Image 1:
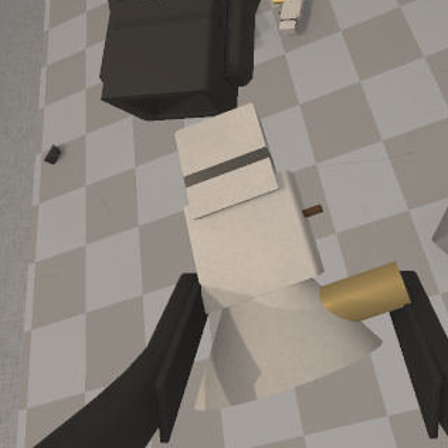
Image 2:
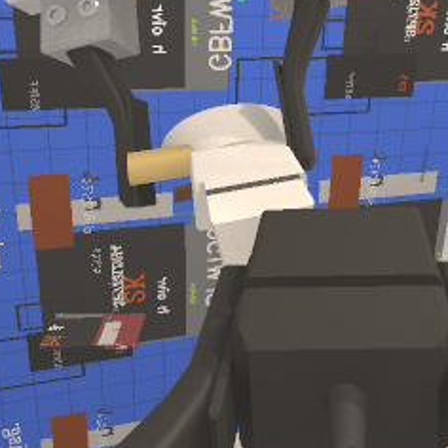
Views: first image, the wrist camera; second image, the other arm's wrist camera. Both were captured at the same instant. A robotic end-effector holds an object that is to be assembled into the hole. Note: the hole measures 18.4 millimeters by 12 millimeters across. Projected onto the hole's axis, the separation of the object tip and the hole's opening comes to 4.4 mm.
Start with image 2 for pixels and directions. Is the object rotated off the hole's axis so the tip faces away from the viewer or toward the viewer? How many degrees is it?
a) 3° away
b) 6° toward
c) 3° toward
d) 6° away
c
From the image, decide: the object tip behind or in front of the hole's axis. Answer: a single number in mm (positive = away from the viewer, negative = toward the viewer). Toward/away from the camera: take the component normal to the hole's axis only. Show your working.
Image 2: tip at (267, 242), hole at (341, 259)
Image 1: tip at (222, 123), hole at (173, 107)
Let g be the gap along the axis, d the offset away from image 2's camera, and s the offset to the right in image 2
s ≈ -11.5 mm
In image 2 it looks 2.6 mm out along the axis: 0.56 g - 0.82 d - 0.1 s = 2.6
In image 1 it looks 2.4 mm out along the axis: 0.95 g + 0.24 d + 0.18 s = 2.4
Solving: g = 4.4 mm, d = 1.2 mm
So: 1.2
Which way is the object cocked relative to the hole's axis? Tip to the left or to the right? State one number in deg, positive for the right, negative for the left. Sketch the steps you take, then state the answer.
Tip at (267, 242)
30 mm back along its center line: (240, 166)
If it were straight, that would be at (284, 161)
The difference has a component of 42.7 px to the left
At about 4.71 px/mm, that's 42.7 / 4.71 = 9.1 mm
Its back end leans asin(9.1 / 30) = 18° that way, so its tip points to the right
So: 18
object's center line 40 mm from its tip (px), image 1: (279, 338)
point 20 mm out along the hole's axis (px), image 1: (163, 203)
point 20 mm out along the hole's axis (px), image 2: (339, 193)
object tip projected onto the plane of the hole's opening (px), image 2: (263, 260)
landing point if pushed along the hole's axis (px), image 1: (224, 103)
